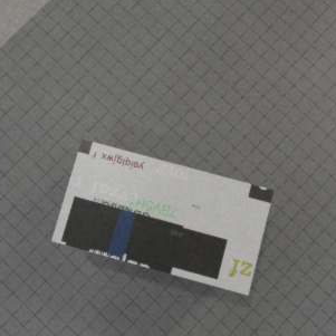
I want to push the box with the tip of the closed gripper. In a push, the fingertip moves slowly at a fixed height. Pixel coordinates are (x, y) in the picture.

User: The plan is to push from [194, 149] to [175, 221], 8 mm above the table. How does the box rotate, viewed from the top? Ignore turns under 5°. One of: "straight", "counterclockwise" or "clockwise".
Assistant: clockwise
